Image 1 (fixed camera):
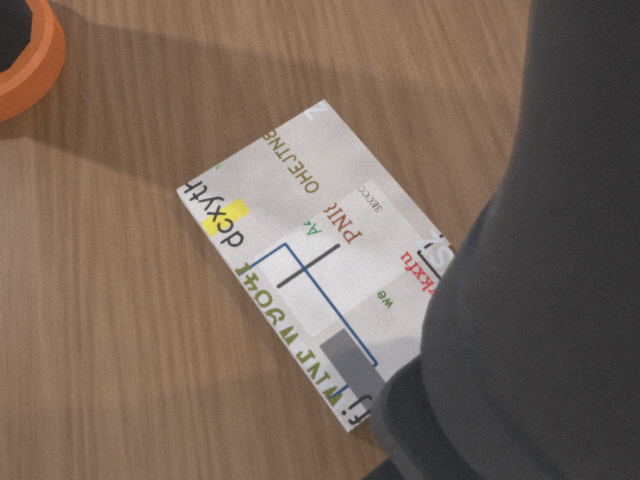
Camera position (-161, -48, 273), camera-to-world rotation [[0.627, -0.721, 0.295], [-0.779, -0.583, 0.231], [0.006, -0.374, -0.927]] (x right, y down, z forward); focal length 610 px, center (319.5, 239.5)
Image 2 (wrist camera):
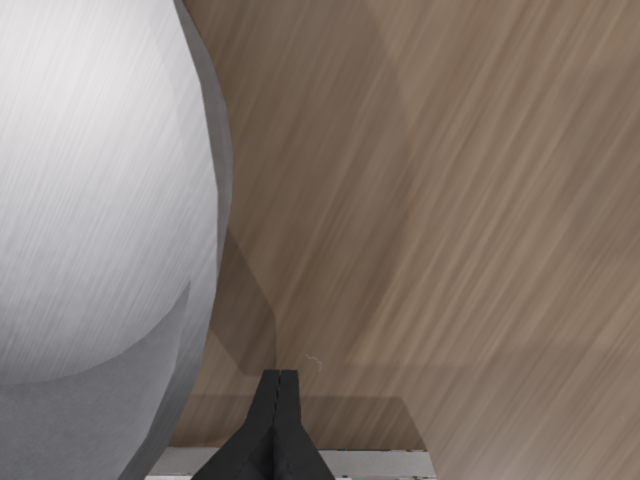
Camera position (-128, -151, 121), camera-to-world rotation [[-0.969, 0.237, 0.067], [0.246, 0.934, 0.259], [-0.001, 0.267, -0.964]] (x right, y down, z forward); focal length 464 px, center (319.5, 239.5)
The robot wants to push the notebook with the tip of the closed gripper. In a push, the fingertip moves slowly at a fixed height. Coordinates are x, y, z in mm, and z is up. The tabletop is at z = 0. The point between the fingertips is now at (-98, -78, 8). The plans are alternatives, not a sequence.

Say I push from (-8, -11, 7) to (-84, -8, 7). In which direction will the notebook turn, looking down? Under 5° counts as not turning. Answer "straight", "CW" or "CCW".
CW

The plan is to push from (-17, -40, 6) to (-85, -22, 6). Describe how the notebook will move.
It slides, and turns clockwise by about 25° (seen from above).

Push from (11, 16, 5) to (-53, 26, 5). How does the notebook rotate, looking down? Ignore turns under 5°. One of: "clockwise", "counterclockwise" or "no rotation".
counterclockwise

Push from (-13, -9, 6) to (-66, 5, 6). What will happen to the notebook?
It slides along with almost no turn.

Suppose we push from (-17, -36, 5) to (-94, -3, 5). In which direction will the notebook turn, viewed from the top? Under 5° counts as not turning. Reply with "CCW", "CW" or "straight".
CW

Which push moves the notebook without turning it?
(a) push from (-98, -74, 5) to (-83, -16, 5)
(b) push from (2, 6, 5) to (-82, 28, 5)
(a)

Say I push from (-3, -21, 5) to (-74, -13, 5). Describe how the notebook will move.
It slides, and turns clockwise by about 15° (seen from above).

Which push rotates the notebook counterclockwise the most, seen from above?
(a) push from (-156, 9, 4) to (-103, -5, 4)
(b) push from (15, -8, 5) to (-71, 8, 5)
(a)
